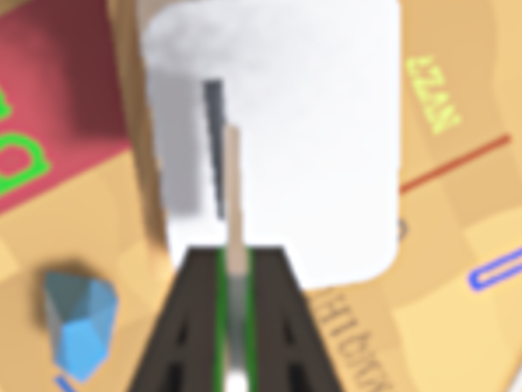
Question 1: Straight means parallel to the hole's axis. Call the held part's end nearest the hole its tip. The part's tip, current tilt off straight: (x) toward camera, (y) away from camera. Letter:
x
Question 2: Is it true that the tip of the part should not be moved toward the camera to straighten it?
Yes
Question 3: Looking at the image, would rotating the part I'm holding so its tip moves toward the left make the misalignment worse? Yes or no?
No
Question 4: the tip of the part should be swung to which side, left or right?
left
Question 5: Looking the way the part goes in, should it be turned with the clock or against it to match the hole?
Against it
